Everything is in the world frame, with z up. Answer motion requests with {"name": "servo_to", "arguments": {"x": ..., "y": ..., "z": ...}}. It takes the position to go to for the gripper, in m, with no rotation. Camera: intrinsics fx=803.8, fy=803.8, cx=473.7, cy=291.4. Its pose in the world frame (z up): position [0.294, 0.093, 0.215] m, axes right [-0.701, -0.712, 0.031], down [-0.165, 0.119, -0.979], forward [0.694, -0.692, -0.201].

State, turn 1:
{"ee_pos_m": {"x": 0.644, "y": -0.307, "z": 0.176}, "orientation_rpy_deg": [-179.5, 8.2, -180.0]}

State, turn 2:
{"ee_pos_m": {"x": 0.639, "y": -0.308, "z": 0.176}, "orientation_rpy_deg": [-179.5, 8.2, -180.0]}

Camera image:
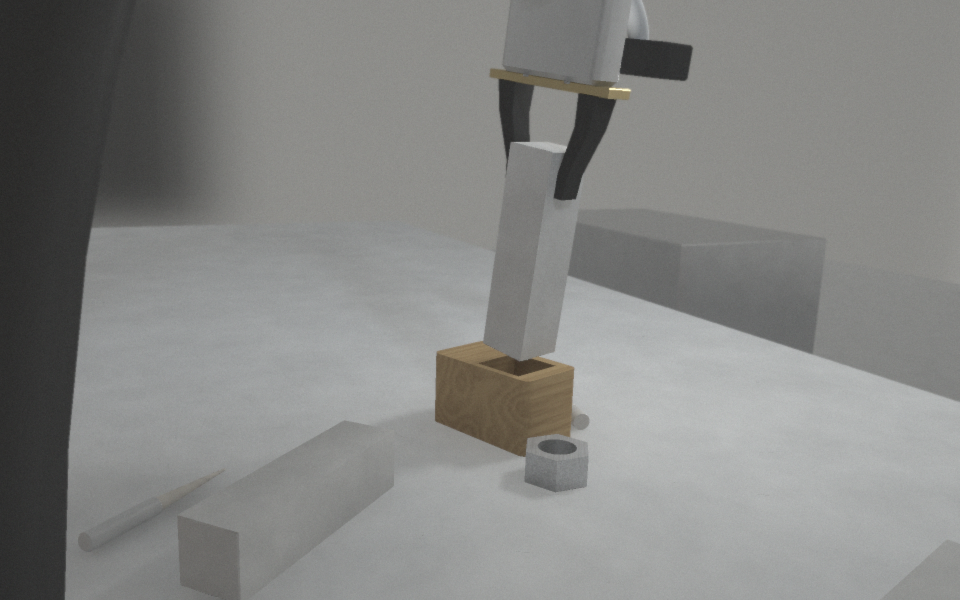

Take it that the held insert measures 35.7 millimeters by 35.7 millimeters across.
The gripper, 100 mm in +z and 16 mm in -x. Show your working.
Now at {"x": 0.639, "y": -0.308, "z": 0.176}
Move by {"x": -0.016, "y": 0.000, "z": 0.100}
x: 0.639 - 0.016 = 0.623
y: -0.308 + 0.000 = -0.308
z: 0.176 + 0.100 = 0.276
=> {"name": "servo_to", "arguments": {"x": 0.623, "y": -0.308, "z": 0.276}}
